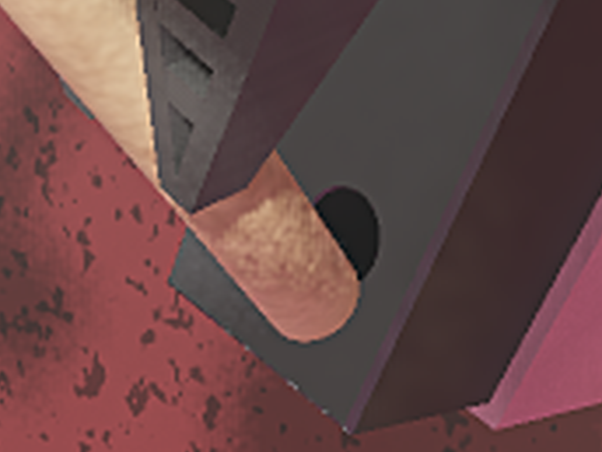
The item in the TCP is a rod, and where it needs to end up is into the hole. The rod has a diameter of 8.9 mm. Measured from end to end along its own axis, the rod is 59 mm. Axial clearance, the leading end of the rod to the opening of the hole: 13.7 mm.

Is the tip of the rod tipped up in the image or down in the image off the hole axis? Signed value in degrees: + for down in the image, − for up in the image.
27
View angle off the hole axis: 39°
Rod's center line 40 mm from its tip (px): [117, 37]
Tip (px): [312, 296]
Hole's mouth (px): [339, 237]
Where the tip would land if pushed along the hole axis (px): [400, 286]
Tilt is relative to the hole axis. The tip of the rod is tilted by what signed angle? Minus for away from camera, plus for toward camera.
-21°
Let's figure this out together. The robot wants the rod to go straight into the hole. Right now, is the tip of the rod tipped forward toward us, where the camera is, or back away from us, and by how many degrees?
Back away from us, 21 degrees.
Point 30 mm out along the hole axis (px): [123, 252]
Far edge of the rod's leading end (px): [269, 292]
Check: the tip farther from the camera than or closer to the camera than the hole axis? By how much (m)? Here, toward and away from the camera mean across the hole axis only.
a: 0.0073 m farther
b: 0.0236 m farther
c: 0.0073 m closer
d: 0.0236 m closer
c
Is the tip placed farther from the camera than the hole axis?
No
